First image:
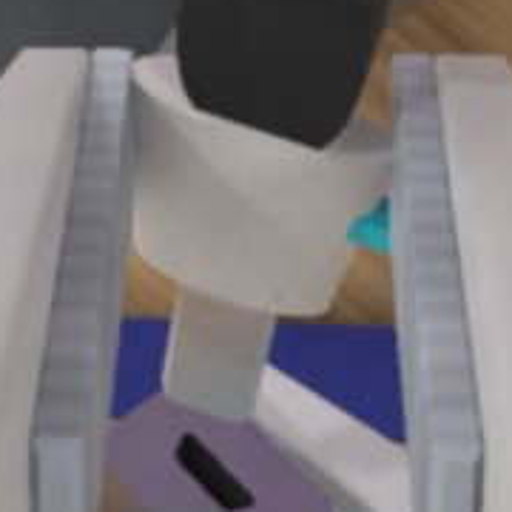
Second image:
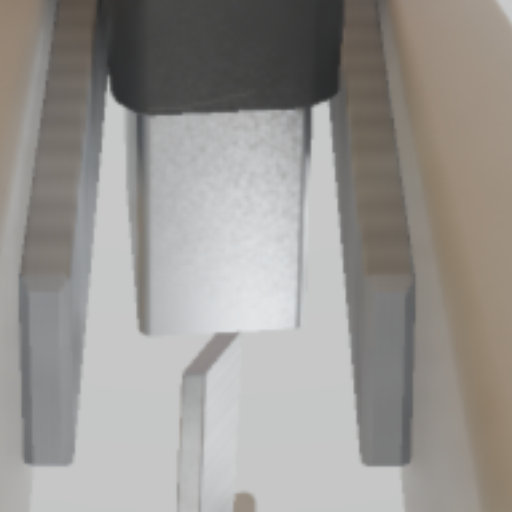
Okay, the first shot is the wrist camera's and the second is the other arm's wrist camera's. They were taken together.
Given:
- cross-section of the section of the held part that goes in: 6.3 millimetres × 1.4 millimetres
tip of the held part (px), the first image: (205, 403)
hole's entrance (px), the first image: (211, 474)
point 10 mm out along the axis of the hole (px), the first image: (210, 385)
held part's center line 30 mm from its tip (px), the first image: (261, 122)
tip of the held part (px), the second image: (215, 348)
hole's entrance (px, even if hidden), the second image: (211, 245)
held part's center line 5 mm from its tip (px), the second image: (211, 418)
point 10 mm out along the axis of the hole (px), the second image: (210, 374)
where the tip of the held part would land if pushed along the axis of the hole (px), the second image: (216, 242)
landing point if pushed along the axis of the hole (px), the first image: (205, 475)
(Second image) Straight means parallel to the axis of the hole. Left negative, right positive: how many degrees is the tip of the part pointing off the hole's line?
2°
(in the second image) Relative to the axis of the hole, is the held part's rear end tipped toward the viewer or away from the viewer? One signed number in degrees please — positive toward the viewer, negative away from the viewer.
7
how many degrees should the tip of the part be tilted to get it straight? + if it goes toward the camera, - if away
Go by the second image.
+7°
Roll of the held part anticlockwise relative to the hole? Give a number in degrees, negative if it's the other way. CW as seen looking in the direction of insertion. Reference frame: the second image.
32
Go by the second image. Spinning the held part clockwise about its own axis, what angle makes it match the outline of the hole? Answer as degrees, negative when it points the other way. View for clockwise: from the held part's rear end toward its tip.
32
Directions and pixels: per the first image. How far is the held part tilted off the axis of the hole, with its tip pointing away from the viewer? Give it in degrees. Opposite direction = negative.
4
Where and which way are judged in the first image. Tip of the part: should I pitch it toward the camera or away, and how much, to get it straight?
Toward, 4°
